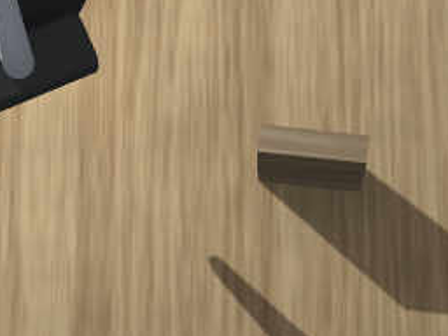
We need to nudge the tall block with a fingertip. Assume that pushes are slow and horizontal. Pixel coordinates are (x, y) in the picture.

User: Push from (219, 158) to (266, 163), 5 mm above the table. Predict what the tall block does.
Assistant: It slides along with almost no turn.
